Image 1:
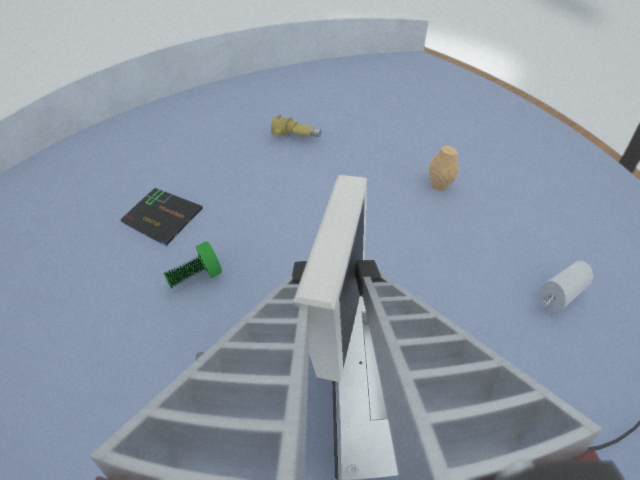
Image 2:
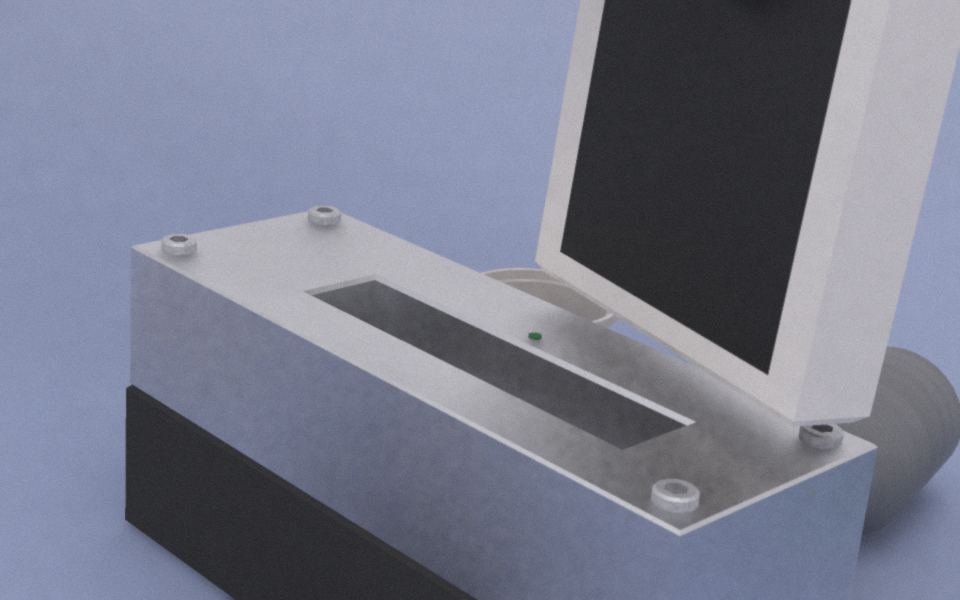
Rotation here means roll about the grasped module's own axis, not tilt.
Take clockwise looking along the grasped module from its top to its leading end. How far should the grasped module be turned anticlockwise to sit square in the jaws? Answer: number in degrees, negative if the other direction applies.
15.2
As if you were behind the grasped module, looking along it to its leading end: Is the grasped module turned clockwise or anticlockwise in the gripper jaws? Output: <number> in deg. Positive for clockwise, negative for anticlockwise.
15.2
